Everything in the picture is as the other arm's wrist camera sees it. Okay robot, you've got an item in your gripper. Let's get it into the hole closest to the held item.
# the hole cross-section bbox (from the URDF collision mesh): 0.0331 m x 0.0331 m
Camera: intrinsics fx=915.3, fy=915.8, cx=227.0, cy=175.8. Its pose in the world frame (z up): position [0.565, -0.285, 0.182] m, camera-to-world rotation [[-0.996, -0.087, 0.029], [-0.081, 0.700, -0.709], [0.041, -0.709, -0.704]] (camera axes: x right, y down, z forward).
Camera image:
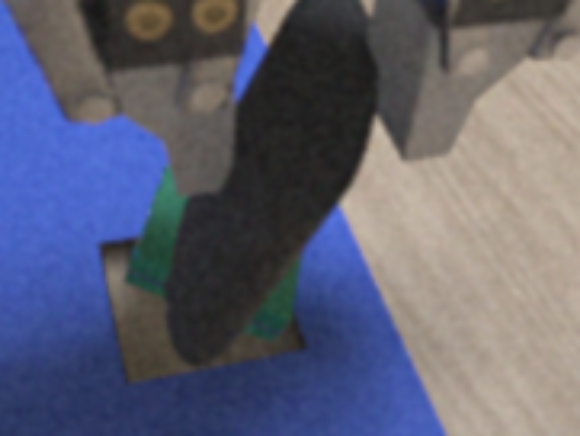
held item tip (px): (212, 254)
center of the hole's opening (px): (197, 293)
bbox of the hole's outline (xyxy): [100, 218, 304, 381]
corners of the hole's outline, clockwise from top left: (100, 244), (256, 218), (304, 347), (128, 381)
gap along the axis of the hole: 9 mm
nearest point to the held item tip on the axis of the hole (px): (198, 265)
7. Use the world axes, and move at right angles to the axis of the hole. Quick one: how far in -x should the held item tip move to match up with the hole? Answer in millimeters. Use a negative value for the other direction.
-2
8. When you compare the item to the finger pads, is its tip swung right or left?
left
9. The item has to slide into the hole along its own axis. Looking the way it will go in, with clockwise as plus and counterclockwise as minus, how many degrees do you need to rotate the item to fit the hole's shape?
-26°
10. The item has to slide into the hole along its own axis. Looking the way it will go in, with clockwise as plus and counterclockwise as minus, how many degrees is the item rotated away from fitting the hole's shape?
+26°
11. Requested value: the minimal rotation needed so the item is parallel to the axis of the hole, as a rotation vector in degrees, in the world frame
[2, 19, 0]
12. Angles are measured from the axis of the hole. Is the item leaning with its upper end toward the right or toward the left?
Its upper end is leaning toward the right.
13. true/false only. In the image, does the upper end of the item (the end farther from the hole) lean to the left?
false
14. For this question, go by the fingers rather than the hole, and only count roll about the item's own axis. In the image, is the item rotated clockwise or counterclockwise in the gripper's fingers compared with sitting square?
clockwise
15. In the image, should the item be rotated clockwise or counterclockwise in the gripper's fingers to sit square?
counterclockwise
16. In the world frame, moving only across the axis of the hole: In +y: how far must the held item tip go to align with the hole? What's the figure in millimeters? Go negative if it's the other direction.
3
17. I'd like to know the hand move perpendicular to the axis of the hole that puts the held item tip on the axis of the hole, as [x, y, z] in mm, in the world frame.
[2.4, 2.9, 0.0]
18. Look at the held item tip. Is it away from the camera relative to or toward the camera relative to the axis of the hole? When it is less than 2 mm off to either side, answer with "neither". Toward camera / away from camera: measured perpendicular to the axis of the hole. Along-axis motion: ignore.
away
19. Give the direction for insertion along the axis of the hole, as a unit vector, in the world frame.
[0.00, 0.00, -1.00]
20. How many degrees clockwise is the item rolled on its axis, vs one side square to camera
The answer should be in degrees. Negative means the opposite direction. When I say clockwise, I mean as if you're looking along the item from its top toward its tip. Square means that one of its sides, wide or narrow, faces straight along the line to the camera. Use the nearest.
-13
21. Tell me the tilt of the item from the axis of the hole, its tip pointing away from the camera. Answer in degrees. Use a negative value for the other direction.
4
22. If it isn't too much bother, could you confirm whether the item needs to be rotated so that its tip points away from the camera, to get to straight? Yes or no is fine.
No
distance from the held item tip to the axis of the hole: 4 mm
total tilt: 19°
